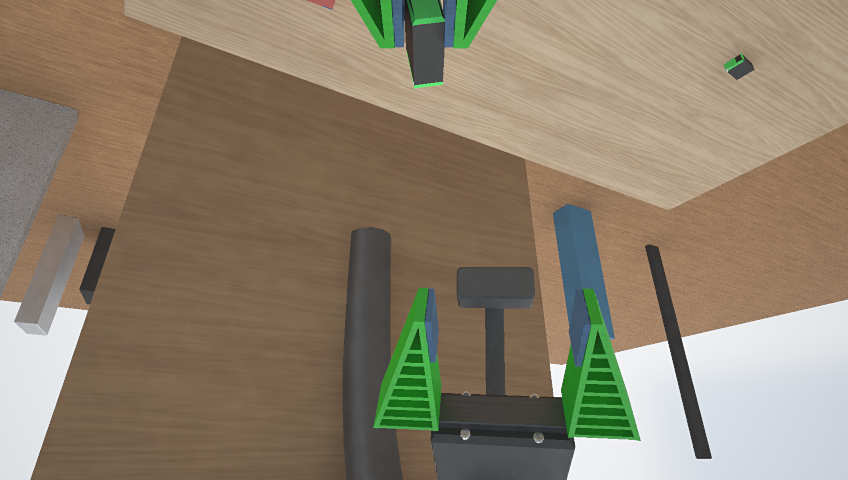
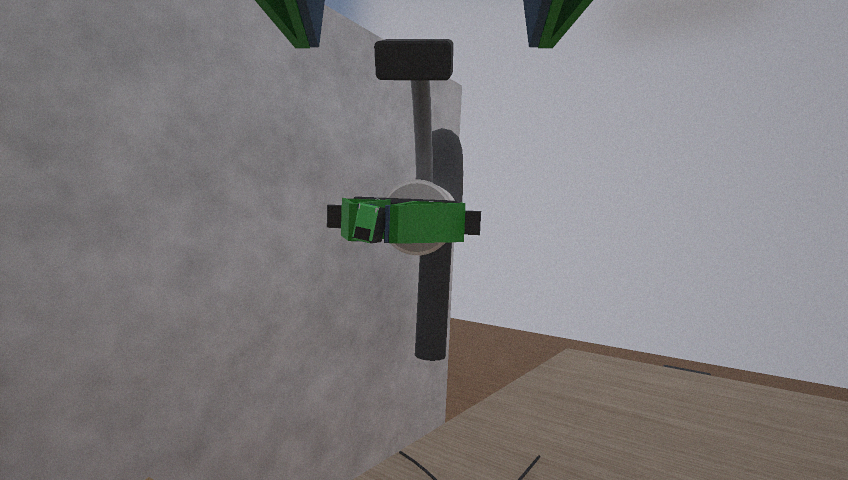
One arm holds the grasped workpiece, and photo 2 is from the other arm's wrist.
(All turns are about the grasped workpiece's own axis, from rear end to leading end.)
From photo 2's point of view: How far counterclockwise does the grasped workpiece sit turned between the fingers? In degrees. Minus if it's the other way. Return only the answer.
-10
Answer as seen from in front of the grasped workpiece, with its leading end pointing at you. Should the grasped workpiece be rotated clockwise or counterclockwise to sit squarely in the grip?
counterclockwise
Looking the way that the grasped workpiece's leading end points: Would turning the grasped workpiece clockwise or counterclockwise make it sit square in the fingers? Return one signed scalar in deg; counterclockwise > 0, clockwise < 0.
-10
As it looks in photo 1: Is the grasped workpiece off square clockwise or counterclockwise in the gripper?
counterclockwise
